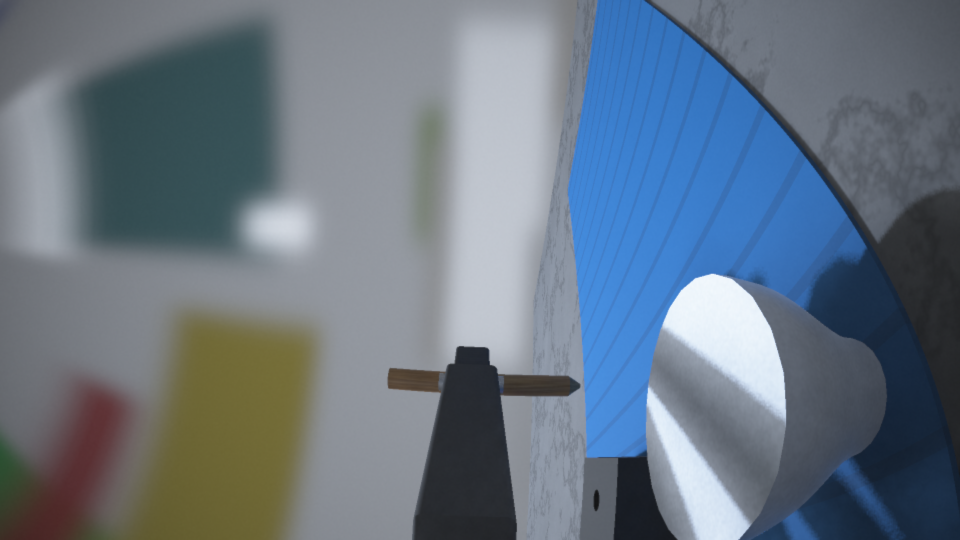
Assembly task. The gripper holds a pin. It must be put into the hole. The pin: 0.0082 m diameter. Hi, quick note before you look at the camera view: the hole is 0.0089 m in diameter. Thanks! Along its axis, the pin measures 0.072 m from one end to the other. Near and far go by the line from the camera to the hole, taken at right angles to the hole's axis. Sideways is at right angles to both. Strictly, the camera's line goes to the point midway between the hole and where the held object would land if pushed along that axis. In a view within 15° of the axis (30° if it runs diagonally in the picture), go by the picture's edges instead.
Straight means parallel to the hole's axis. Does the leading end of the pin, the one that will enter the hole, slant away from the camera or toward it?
away

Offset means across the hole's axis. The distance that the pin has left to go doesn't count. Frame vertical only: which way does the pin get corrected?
Toward the bottom

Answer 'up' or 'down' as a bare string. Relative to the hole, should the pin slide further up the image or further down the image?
down

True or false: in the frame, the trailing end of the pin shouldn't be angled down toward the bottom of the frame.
True
